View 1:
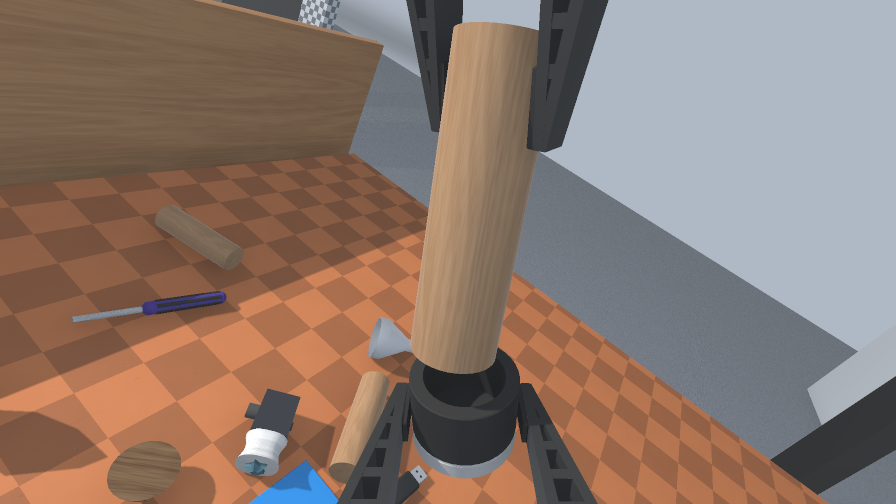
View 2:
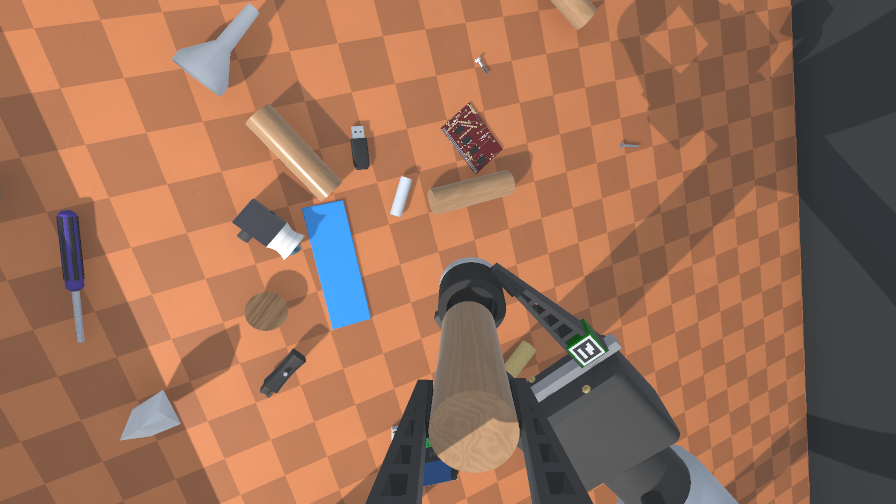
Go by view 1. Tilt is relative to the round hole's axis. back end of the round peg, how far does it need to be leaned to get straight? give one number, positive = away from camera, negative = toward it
-11°

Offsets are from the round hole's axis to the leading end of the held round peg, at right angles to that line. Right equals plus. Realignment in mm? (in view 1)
3.8 mm

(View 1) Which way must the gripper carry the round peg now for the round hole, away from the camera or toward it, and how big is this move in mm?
Away from the camera, 0.7 mm.

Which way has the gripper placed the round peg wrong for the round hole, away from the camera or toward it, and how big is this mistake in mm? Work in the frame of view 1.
Toward the camera, 0.7 mm.

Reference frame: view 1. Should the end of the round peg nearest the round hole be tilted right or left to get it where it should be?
right
